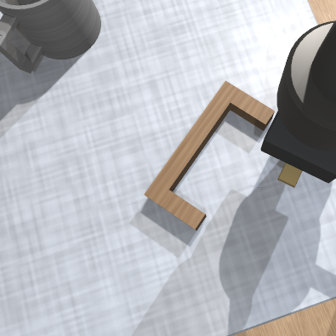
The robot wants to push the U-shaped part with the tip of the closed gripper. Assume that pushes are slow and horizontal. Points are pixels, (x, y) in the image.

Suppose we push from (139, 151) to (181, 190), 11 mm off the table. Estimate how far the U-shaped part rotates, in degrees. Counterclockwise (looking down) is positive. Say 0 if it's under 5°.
19
